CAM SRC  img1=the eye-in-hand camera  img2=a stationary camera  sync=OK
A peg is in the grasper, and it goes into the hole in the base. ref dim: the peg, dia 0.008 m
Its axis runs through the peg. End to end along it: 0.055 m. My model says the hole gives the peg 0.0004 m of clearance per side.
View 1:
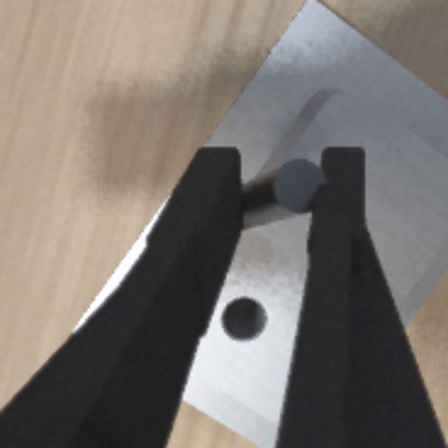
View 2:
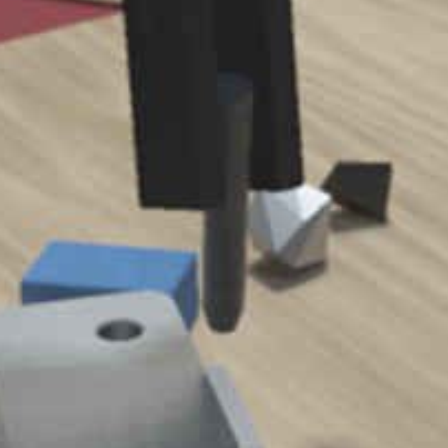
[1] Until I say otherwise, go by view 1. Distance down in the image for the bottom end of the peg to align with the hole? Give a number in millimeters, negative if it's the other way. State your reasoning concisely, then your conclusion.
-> Tip at (228, 213), hole at (244, 319)
Gap along the axis ≈ 7.7 mm
Pushed straight in, it lands at (226, 208)
Its miss has a component of 111.7 px up in the image
Scale that way ≈ 4.69 px/mm
Offset = 111.7 / 4.69 = 23.8 mm
Answer: 23.8

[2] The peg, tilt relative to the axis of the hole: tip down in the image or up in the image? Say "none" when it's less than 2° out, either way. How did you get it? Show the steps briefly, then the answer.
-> Tip at (228, 213)
50 mm back along its center line: (292, 189)
If it were straight, that would be at (240, 262)
The difference has a component of 69.6 px up in the image
At about 6.67 px/mm, that's 69.6 / 6.67 = 10.4 mm
Its back end leans asin(10.4 / 50) = 12° that way, so its tip points down in the image
Answer: down
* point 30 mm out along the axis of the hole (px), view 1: (253, 361)
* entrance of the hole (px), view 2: (119, 329)
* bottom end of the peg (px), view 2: (222, 324)
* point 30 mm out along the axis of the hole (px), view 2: (111, 189)
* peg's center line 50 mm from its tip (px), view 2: (228, 109)
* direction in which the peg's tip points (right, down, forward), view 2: [0.10, 0.75, 0.65]
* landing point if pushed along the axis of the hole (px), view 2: (223, 360)

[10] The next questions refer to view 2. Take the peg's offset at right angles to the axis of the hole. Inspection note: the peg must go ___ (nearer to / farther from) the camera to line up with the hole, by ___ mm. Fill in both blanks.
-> Farther from, 14.2 mm

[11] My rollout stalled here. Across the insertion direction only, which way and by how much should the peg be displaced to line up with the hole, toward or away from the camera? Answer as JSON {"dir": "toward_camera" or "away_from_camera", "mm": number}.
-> {"dir": "away_from_camera", "mm": 14.2}

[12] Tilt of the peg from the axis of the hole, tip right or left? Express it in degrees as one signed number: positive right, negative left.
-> -2

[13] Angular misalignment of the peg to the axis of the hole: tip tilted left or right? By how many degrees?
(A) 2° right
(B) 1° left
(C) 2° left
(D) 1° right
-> C

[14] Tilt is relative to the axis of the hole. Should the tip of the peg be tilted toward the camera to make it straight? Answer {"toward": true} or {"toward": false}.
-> {"toward": true}
